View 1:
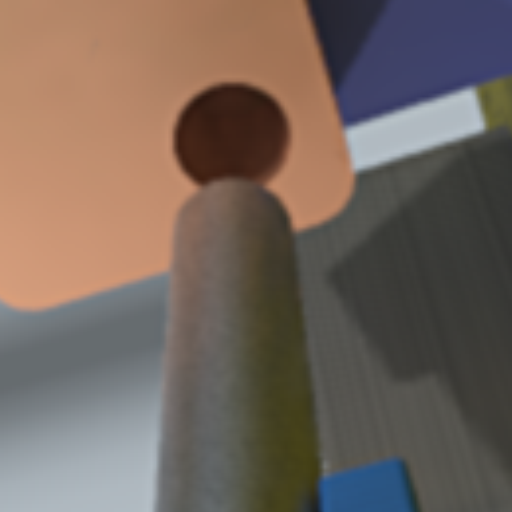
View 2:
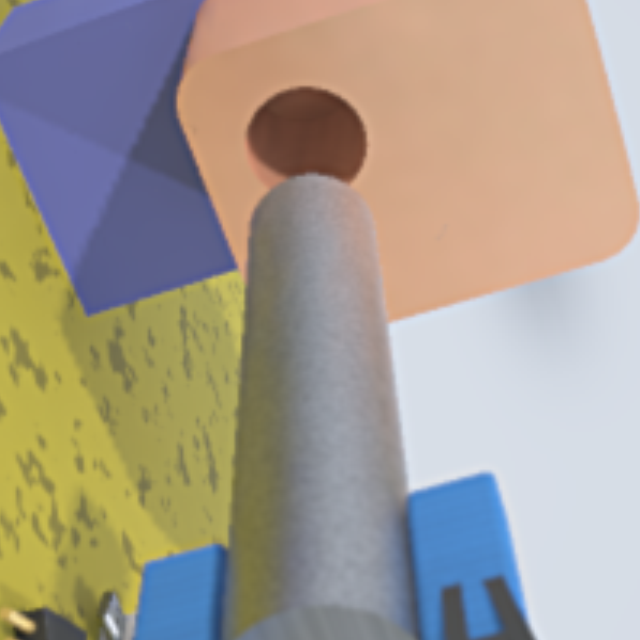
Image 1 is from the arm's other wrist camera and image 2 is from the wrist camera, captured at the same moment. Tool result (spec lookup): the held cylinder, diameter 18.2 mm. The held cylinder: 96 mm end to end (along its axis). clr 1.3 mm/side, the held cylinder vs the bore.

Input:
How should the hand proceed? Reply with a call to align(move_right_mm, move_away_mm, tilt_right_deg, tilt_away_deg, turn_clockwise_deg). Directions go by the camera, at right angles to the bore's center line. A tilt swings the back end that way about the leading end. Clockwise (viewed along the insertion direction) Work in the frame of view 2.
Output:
align(-0.4, 0.7, 0, 0, 0)
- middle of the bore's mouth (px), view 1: x=231, y=140
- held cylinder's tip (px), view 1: x=232, y=235
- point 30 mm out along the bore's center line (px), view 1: x=234, y=206
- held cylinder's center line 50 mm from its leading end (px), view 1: x=237, y=407
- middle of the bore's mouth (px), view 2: x=306, y=144
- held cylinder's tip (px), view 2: x=312, y=233
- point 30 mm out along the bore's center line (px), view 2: x=308, y=212
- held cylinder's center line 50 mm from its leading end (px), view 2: x=318, y=410
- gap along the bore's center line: 39.7 mm
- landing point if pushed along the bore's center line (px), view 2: x=308, y=140
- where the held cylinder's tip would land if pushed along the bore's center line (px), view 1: x=229, y=144
